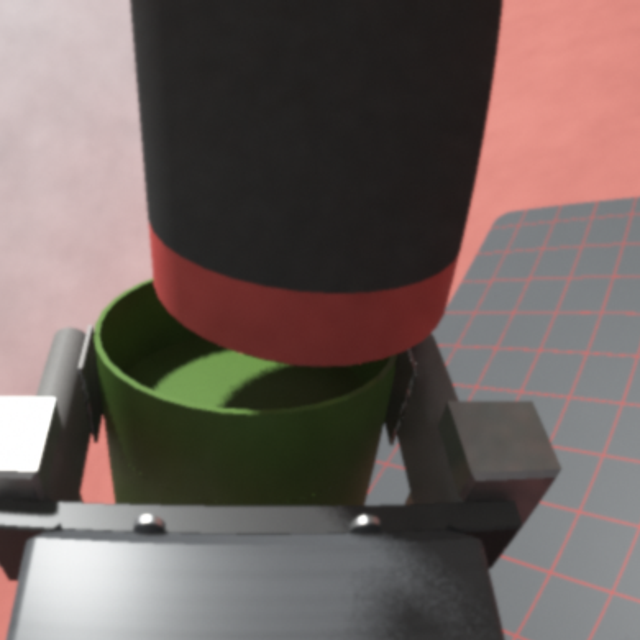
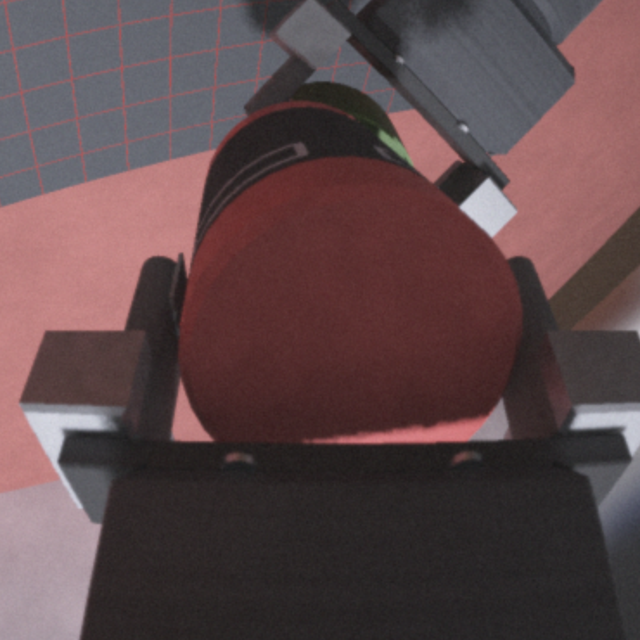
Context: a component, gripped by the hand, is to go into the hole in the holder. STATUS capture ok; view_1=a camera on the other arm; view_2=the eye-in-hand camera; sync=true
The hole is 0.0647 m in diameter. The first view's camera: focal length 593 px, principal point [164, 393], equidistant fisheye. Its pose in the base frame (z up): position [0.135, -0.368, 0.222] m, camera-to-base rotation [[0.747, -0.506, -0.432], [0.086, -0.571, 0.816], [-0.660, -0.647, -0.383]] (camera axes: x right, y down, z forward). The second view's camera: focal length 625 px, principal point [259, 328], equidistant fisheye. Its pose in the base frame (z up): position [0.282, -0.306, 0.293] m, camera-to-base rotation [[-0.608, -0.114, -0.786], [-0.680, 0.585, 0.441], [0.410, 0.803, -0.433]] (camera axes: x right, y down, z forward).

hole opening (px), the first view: [247, 322]
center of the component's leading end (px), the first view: [300, 277]
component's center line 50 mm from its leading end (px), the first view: [314, 43]
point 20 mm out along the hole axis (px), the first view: [249, 236]
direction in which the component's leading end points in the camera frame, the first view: [0.06, 0.73, 0.68]
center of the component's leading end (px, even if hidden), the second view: [298, 193]
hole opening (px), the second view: [326, 200]
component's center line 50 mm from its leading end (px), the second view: [317, 243]
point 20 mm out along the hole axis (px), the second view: [328, 222]
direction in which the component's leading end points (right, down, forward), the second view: [-0.04, -0.46, 0.88]
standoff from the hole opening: 10.2 mm
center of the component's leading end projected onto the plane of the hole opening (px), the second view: [299, 182]
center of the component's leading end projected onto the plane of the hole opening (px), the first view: [297, 318]
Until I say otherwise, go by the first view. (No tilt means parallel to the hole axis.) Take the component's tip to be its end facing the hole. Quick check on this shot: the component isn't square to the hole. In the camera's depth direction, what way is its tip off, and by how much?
Away from the camera, 8°
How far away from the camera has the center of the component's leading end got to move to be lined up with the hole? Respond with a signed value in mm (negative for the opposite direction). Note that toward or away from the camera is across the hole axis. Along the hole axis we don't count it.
-3.4
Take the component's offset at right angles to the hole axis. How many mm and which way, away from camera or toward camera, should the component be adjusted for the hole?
3.4 mm toward the camera.
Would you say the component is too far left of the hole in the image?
No
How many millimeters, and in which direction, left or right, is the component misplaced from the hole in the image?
11.2 mm, right
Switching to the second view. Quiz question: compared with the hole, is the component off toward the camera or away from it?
Toward it
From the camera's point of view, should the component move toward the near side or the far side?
Toward the far side.
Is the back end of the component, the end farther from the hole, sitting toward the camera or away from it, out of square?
Toward the camera
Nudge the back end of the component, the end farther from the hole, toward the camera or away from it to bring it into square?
Away from it
